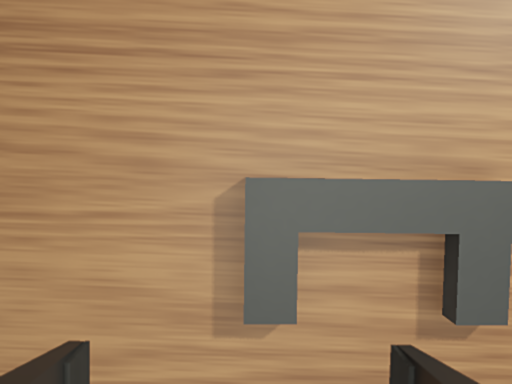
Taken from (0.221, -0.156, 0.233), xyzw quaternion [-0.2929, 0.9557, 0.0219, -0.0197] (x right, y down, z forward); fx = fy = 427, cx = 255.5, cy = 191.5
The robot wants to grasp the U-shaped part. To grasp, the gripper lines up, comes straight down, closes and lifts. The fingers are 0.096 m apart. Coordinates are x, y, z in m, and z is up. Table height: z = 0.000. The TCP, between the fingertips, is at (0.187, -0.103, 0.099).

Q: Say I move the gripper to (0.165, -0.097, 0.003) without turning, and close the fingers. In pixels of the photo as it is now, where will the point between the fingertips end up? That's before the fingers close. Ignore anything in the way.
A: (269, 314)

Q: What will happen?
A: It's held firmly, and lifts cleanly.

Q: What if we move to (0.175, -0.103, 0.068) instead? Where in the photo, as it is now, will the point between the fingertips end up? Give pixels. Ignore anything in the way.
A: (267, 344)

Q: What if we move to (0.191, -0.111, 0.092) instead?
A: (245, 328)

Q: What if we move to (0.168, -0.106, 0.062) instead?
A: (285, 341)
